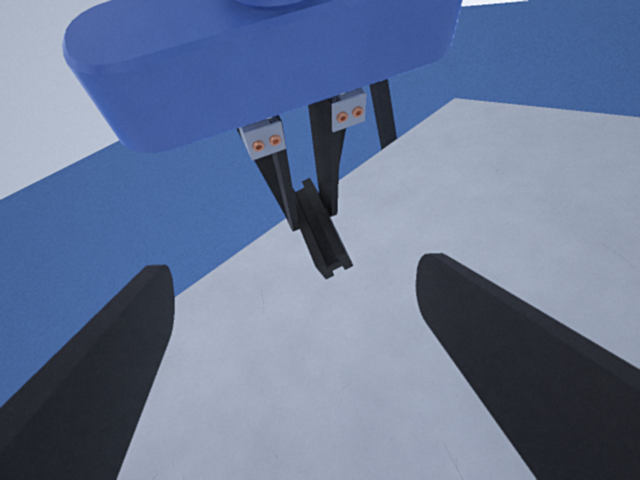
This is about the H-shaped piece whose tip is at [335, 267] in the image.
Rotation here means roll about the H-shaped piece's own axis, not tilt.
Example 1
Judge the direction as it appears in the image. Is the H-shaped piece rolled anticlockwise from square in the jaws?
yes
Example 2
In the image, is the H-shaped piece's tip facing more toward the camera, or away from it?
toward
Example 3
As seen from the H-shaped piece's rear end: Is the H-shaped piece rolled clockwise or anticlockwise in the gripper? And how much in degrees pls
14.8° clockwise
